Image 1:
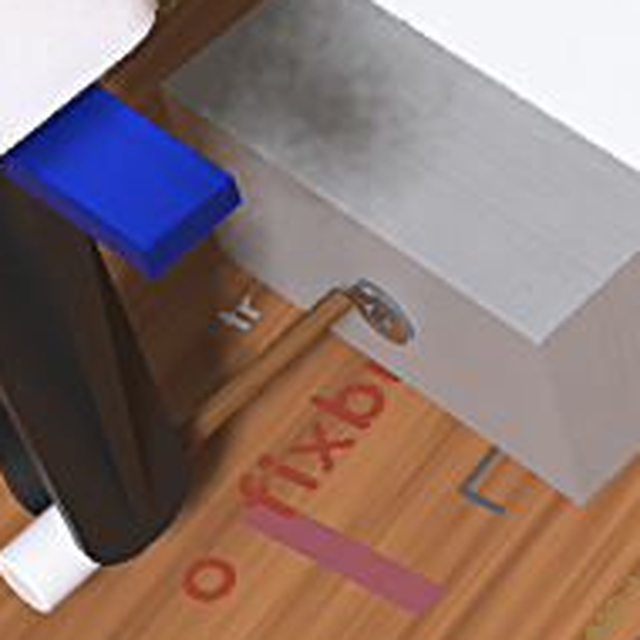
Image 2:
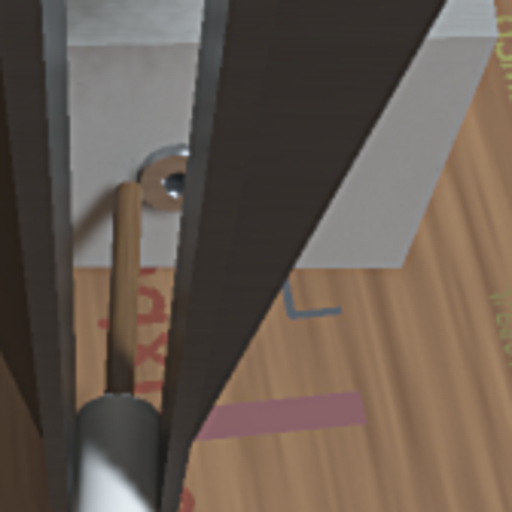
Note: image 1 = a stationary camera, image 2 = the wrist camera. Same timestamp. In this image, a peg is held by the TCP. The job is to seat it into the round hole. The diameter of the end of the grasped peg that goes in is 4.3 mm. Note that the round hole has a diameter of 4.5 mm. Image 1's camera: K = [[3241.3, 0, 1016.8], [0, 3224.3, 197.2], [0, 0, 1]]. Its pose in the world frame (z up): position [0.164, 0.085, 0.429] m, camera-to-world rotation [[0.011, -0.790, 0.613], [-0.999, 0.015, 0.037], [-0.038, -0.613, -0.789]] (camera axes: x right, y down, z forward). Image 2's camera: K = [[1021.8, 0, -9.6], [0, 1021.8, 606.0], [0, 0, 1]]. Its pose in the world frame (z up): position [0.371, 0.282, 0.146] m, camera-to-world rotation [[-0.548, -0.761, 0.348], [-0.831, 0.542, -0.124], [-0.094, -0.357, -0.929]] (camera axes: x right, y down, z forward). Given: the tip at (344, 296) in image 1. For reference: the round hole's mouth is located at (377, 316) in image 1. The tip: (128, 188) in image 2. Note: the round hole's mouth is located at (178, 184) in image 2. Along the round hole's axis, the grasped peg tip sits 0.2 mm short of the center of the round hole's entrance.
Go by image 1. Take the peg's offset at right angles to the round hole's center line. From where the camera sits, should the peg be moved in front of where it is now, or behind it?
in front
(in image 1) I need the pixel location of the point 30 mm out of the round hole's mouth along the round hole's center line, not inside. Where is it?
(235, 443)
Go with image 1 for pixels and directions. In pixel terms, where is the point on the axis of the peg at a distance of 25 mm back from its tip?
(226, 401)
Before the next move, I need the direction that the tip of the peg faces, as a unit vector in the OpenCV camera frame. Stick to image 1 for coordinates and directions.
[0.63, -0.63, 0.46]
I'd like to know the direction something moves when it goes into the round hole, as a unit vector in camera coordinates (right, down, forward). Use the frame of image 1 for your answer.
[0.62, -0.63, 0.46]
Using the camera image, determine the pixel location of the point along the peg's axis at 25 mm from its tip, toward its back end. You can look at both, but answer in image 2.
(122, 325)
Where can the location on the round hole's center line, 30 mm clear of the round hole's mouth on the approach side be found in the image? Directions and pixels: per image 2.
(174, 351)
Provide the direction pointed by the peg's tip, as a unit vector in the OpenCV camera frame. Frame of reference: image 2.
[0.08, -0.93, 0.35]
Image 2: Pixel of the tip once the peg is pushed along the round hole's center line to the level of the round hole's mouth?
(128, 187)
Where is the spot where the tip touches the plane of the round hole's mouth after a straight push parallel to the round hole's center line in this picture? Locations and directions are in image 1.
(344, 295)
